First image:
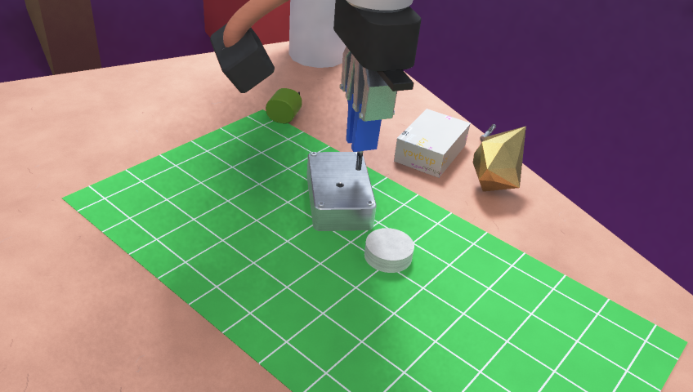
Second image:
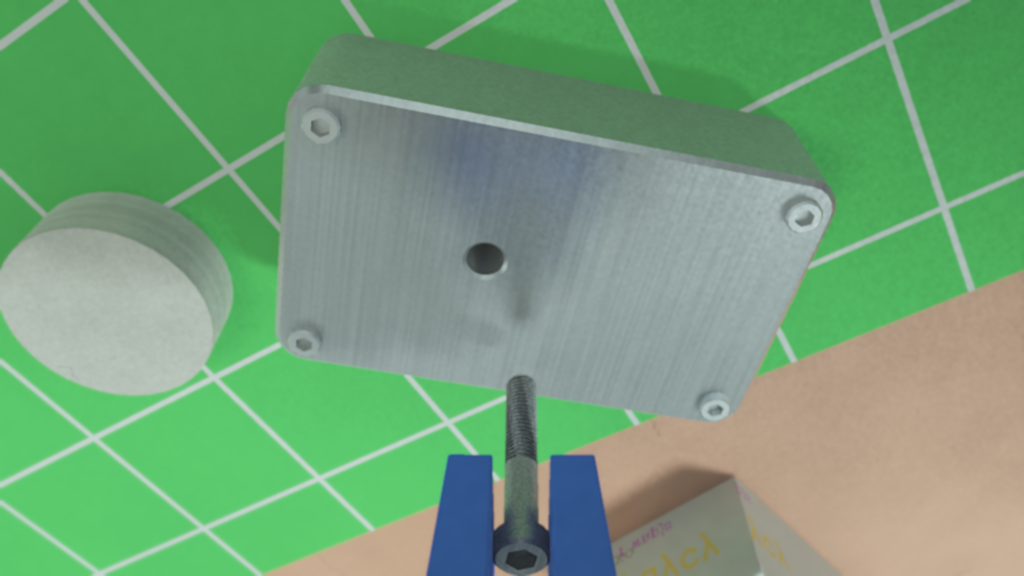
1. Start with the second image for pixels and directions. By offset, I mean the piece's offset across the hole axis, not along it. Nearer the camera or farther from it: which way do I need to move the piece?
Nearer the camera.
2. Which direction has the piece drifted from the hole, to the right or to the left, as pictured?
It has drifted to the right.
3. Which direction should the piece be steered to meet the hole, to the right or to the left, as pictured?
It should be steered to the left.
